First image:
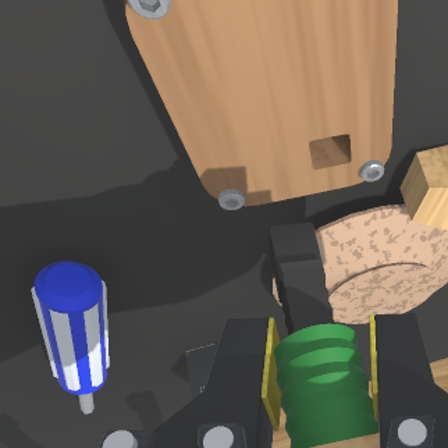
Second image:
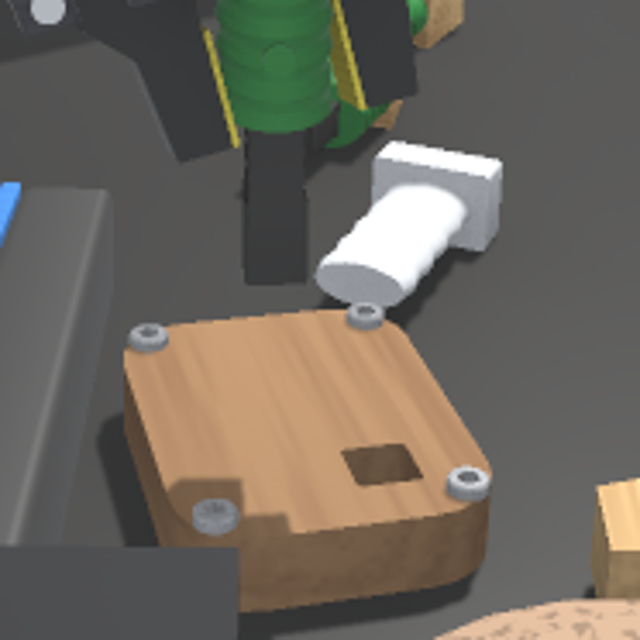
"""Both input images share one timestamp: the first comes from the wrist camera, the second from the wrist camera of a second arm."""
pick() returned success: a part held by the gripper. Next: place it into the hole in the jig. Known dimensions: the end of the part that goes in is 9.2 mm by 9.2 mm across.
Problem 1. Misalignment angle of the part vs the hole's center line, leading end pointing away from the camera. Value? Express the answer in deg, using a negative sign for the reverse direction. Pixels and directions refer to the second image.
-0.3
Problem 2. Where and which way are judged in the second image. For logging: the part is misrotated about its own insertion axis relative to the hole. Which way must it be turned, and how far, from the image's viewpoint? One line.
counterclockwise 10.1 degrees
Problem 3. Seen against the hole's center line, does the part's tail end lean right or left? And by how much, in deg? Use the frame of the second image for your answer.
Left, 1.2°
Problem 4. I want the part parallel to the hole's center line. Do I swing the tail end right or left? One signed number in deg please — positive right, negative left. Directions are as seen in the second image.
1.2
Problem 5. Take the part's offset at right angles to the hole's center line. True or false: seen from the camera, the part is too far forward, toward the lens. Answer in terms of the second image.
False
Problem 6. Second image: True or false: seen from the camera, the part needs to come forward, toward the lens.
True
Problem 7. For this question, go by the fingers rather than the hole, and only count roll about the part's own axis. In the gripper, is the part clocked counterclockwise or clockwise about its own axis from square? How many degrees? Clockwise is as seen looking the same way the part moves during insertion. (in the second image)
Clockwise, 10.0°
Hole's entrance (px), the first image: (330, 152)
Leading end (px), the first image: (290, 236)
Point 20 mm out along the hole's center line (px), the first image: (349, 215)
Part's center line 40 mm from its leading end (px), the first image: (329, 412)
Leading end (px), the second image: (274, 271)
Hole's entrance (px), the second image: (381, 464)
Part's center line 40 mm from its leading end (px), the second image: (274, 19)
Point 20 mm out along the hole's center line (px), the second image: (387, 348)
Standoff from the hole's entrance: 29.1 mm
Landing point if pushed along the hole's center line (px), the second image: (270, 440)
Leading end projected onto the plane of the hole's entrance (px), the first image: (265, 133)
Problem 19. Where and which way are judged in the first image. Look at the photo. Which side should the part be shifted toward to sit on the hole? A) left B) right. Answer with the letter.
B
